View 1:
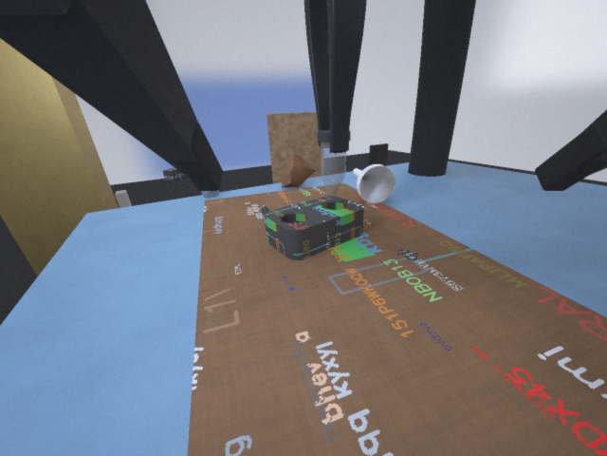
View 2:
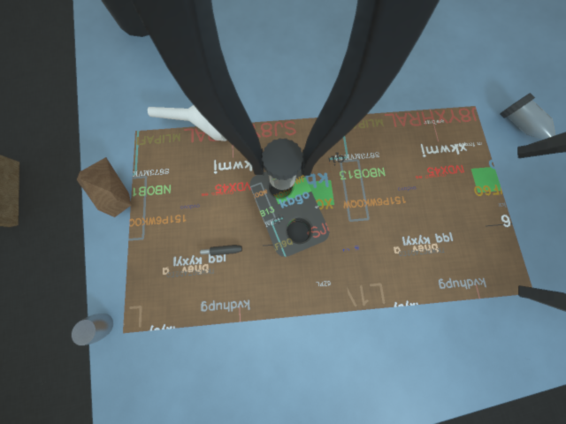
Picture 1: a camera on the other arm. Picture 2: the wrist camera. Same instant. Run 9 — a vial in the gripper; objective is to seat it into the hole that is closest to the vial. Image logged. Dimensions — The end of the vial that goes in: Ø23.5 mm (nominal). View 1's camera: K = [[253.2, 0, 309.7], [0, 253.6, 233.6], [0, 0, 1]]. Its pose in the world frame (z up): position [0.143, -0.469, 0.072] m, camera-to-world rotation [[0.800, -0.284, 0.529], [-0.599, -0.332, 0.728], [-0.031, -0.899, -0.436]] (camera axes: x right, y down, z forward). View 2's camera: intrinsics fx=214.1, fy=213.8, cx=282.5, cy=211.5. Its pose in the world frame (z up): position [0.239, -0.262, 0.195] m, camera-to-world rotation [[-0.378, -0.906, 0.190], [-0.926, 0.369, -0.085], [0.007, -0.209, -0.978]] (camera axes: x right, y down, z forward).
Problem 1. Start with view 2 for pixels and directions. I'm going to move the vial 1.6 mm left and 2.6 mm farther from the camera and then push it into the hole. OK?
Yes. It's already straight, so go ahead.
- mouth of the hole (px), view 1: [334, 204]
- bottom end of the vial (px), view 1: [332, 195]
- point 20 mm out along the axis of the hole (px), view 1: [334, 185]
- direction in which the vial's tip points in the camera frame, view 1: [0.02, 0.90, 0.43]
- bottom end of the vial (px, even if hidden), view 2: [282, 185]
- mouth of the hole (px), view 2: [280, 186]
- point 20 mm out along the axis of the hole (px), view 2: [280, 179]
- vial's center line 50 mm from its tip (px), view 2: [282, 162]
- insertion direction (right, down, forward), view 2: [-0.01, 0.21, 0.98]
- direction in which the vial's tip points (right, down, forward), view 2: [-0.01, 0.22, 0.97]
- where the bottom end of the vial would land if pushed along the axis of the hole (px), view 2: [282, 188]
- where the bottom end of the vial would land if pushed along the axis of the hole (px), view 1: [332, 205]
